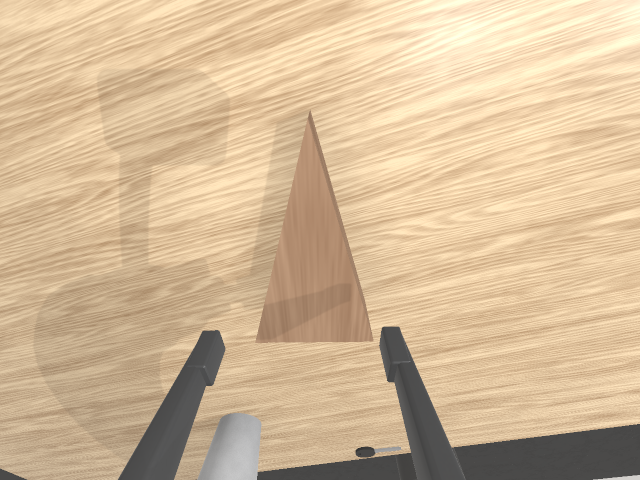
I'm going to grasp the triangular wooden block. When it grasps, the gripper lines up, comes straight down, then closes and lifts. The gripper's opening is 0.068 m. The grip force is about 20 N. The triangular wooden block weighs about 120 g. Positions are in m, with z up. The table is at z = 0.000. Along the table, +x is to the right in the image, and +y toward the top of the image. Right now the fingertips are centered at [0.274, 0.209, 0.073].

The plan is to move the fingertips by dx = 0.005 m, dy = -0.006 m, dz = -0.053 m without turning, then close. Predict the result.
It's held firmly, and lifts cleanly.

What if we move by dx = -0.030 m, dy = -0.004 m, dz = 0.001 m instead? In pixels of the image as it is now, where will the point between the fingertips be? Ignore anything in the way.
[233, 346]

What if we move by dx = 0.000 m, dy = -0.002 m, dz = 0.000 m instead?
[301, 340]

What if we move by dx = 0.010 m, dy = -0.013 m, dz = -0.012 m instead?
[323, 334]

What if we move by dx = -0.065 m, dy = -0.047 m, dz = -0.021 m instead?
[197, 359]

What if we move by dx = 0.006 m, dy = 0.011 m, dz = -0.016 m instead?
[314, 292]

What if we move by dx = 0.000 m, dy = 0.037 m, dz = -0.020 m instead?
[301, 241]

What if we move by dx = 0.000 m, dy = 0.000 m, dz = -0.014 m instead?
[303, 314]
